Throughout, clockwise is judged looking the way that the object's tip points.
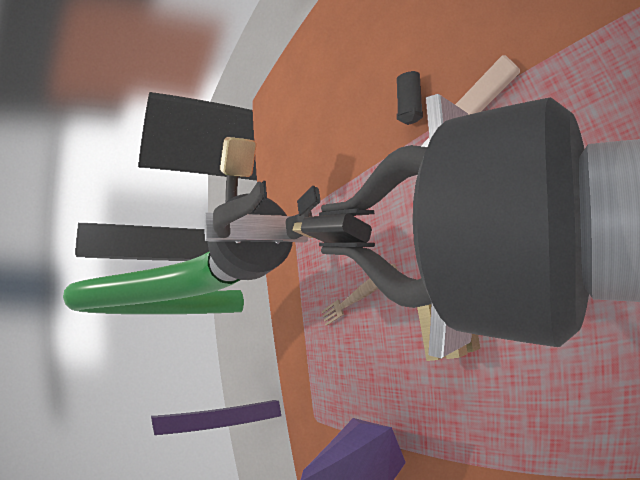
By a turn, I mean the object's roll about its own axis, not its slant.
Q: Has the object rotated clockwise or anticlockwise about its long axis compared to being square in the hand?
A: clockwise
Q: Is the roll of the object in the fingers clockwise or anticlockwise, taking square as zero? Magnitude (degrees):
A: 20° clockwise
